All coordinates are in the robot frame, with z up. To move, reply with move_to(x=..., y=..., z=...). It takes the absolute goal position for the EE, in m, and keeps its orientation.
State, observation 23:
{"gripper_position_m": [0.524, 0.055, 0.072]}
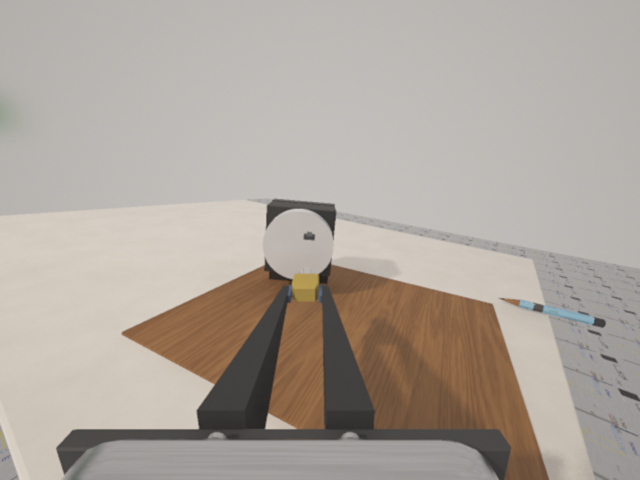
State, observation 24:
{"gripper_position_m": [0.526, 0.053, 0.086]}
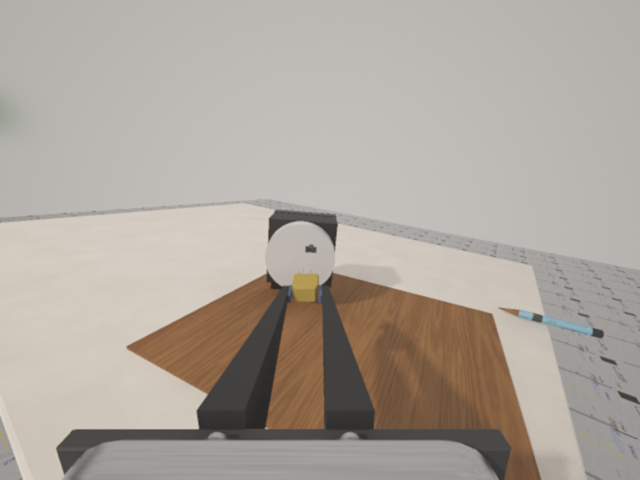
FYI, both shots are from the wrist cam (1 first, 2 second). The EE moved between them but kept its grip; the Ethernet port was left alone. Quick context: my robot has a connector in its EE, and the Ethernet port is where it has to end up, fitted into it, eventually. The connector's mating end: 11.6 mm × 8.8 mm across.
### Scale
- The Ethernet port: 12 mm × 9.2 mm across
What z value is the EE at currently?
0.086

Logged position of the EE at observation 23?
[0.524, 0.055, 0.072]

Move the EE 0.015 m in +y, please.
move_to(x=0.526, y=0.068, z=0.086)
